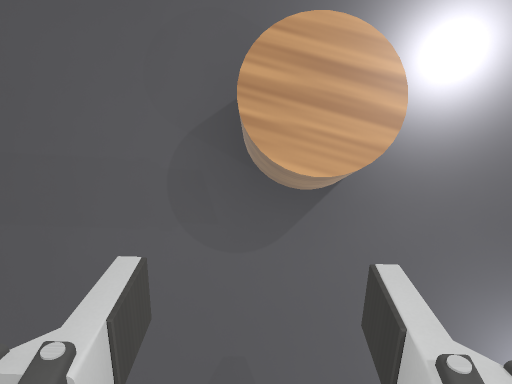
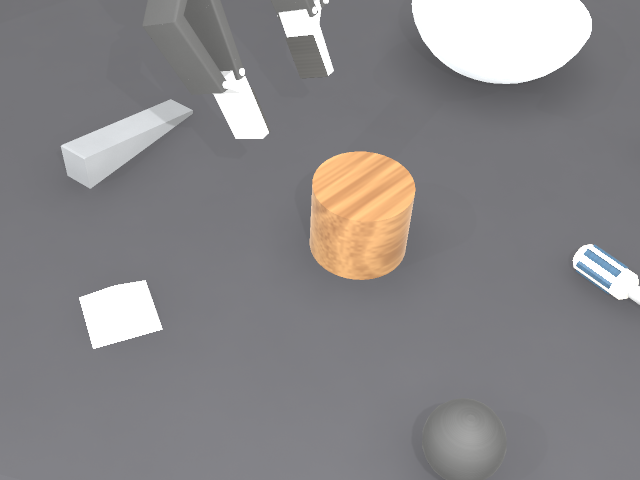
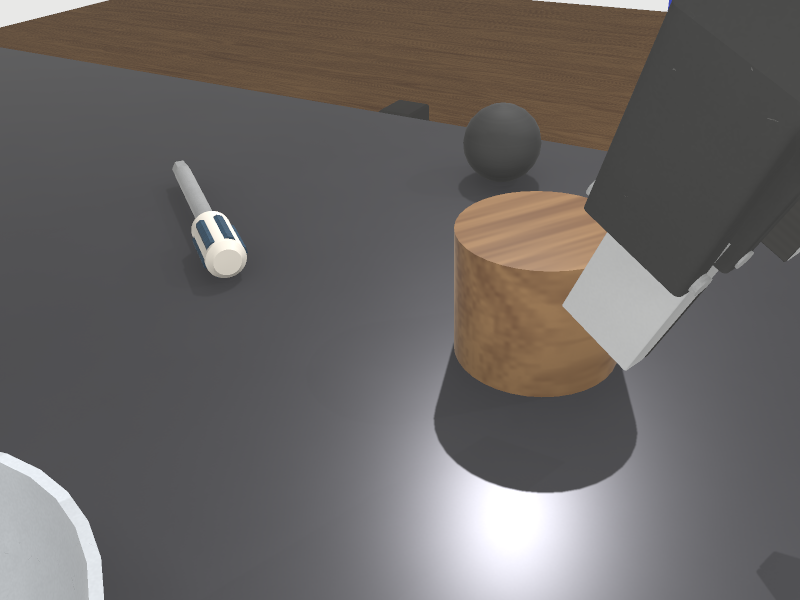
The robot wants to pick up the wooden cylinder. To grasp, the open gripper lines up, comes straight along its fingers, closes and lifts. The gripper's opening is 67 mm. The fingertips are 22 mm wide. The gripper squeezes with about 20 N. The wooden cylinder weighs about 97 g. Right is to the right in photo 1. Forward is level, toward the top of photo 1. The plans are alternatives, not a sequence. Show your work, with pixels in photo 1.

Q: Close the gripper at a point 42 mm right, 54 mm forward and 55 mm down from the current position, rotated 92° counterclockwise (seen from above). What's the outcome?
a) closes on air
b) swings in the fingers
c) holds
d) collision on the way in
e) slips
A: Open fingertips: (349, 79) and (352, 224)
Their height above the table: 15 mm
Way in: a finger hits the wooden cylinder at (389, 43).
Answer: d

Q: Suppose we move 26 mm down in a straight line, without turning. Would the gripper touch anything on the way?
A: Path of the gripper's tip: (257, 292) to (257, 280)
Height above the table: 70 mm to 44 mm
Nothing is in the way.
Answer: No
